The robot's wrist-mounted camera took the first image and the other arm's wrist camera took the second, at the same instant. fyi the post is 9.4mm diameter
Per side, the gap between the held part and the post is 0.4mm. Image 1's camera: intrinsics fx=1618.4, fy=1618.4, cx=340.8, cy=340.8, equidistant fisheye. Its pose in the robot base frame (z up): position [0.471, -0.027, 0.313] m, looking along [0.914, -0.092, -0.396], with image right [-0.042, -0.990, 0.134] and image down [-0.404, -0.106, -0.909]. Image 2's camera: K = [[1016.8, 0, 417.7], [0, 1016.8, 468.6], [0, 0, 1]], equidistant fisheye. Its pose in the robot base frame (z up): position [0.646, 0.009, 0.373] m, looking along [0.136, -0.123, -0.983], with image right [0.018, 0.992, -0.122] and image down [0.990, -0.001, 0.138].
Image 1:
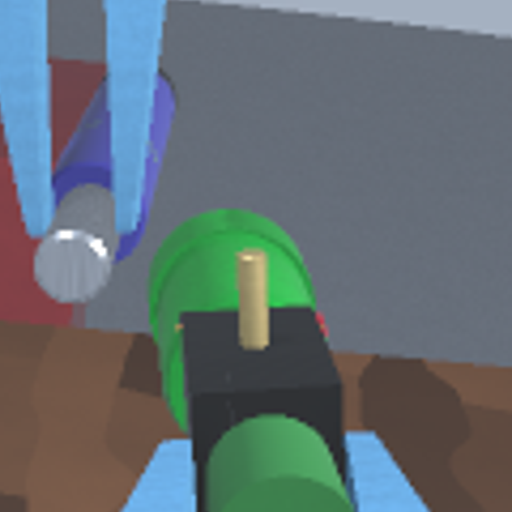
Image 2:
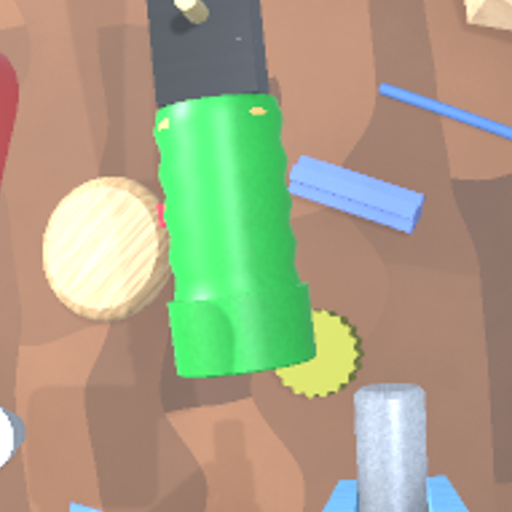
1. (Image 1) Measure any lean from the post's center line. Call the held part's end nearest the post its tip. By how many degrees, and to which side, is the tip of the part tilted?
4.0° to the left

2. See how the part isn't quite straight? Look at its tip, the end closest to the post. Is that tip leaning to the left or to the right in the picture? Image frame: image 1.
Left

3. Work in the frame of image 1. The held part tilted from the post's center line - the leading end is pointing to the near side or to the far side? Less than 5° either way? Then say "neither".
neither

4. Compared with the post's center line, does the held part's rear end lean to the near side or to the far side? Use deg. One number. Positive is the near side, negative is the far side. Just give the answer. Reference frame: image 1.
1.2

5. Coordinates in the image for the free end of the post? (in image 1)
[71, 268]

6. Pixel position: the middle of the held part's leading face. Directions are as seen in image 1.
[227, 286]

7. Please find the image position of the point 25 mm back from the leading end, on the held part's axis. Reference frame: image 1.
[241, 351]

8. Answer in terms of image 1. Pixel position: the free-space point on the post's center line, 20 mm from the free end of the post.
[52, 318]

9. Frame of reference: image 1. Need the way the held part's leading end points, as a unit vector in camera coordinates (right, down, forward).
[-0.13, -0.31, 0.94]

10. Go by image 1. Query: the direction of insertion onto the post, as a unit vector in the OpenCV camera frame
[-0.06, -0.31, 0.95]

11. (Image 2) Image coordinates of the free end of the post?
[389, 387]

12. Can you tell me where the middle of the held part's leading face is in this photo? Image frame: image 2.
[247, 365]

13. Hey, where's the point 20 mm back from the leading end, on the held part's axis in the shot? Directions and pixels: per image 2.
[229, 217]

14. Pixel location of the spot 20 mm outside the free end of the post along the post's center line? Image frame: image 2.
[383, 236]

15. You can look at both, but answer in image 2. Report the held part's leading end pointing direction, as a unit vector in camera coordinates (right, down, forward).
[0.10, 0.97, 0.24]

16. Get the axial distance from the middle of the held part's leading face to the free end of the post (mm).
3.5

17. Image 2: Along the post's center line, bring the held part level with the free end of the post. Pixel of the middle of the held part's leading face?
[248, 391]

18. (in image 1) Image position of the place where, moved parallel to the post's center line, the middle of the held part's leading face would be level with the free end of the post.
[227, 278]

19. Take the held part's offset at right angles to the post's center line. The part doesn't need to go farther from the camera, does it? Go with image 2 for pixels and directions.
No, it doesn't.

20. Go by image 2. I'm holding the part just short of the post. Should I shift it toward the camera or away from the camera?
I should shift it toward the camera.

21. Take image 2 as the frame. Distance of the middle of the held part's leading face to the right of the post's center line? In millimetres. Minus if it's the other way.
-18.8

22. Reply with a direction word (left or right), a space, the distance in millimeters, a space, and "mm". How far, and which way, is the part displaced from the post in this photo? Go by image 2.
left 18.8 mm
